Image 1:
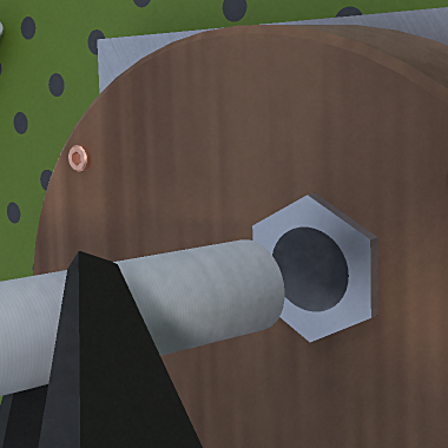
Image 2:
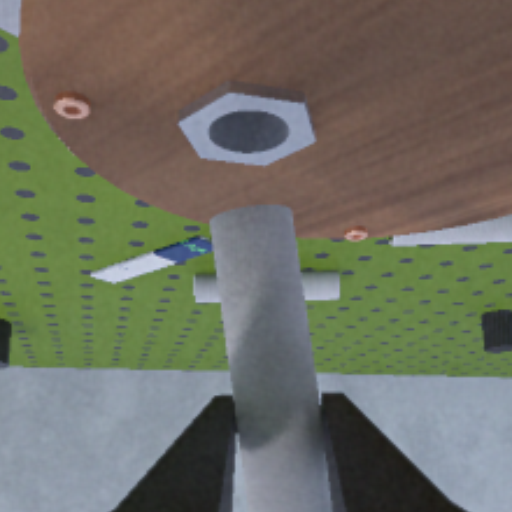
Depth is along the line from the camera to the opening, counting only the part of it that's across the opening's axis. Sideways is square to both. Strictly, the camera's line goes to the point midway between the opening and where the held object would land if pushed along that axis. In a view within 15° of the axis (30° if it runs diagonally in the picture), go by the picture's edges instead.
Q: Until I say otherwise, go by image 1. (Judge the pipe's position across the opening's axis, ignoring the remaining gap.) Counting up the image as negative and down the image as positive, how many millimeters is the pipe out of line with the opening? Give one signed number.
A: -0.8 mm
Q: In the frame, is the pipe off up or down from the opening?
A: up
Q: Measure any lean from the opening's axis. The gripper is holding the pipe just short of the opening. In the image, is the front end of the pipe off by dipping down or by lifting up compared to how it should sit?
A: down
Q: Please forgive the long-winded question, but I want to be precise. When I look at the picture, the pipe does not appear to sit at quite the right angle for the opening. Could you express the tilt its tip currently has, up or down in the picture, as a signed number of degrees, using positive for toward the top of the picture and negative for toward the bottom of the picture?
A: -5°
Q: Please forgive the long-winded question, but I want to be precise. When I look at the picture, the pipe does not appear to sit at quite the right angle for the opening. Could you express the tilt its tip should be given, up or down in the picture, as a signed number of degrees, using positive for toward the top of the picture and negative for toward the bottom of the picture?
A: +5°
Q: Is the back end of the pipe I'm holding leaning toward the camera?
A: No.
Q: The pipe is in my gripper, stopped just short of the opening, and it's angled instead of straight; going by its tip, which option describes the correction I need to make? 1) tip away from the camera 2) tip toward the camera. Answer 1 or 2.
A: 1
